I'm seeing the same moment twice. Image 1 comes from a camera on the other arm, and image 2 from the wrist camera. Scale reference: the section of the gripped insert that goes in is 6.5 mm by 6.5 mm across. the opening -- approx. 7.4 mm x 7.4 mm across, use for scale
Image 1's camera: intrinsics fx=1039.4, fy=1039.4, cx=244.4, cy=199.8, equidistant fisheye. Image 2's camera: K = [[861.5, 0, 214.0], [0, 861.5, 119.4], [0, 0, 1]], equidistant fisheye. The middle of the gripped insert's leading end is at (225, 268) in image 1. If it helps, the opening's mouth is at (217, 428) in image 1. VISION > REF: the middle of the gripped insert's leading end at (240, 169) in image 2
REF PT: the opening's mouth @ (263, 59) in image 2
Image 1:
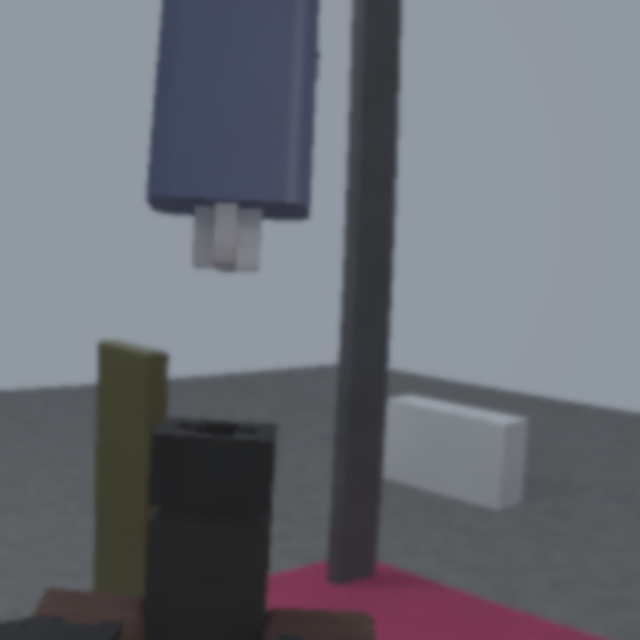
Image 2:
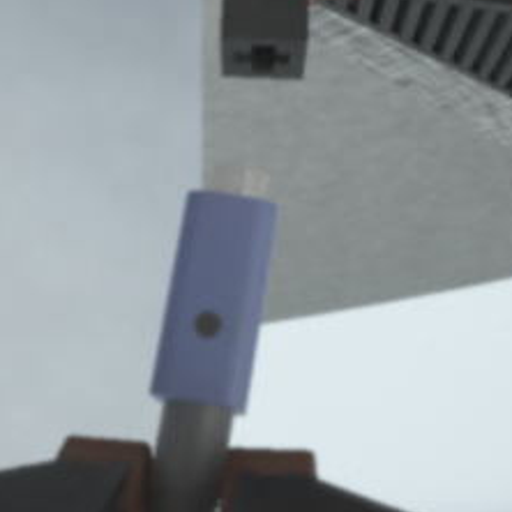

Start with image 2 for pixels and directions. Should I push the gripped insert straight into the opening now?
No. Tilt the gripped insert's rear end 6 deg right, pivoting on its leading end. Move the gripped insert 2.2 mm right. Then push it straight in.
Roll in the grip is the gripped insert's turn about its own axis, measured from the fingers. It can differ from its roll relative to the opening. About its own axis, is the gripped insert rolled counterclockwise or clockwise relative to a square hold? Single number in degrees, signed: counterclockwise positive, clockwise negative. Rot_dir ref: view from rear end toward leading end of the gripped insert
0
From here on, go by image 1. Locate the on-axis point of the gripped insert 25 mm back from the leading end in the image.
(240, 22)
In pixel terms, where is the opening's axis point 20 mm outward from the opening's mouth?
(229, 216)
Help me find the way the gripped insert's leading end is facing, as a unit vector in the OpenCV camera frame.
[-0.06, 0.98, -0.18]
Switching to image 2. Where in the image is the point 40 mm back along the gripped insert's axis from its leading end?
(182, 499)
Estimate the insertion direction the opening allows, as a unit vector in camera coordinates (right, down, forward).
[0.06, -0.92, 0.40]
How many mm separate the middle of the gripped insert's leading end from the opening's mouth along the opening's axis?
15.1 mm
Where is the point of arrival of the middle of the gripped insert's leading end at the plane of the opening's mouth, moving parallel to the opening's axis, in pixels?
(245, 60)
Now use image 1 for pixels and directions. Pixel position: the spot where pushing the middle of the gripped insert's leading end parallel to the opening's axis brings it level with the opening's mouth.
(217, 424)
